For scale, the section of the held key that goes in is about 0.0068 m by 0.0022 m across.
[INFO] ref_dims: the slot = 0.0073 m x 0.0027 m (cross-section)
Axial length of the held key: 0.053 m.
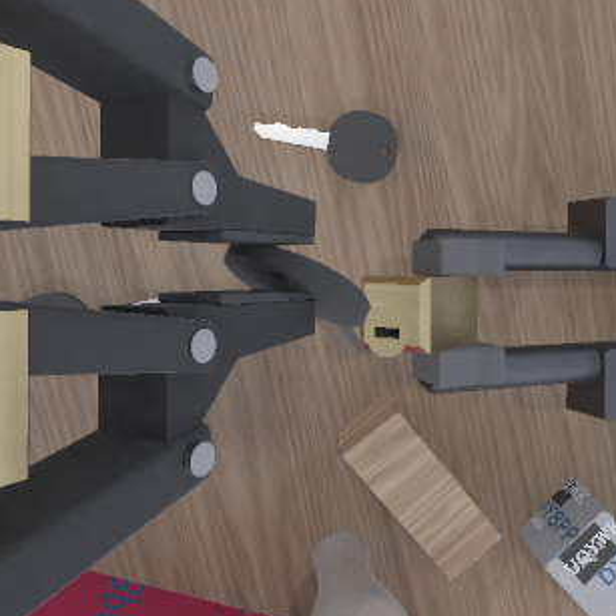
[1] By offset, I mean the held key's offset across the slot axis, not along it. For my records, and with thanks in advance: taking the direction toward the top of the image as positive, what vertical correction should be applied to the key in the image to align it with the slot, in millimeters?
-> +2.6 mm

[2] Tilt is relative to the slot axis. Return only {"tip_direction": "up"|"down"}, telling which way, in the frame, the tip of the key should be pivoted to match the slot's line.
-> {"tip_direction": "up"}

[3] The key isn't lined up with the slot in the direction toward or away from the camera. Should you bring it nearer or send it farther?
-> Farther

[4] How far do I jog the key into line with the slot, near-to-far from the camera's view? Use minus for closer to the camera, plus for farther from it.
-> +2.1 mm

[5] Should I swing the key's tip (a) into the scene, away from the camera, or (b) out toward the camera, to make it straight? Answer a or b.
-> b

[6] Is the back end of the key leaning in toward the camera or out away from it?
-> toward

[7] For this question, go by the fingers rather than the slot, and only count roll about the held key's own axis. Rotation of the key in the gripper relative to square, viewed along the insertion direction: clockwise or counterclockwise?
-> Clockwise

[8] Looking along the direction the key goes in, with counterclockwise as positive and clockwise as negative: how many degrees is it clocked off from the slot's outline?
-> -13°

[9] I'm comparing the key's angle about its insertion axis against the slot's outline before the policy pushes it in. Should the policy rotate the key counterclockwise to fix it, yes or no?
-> Yes.
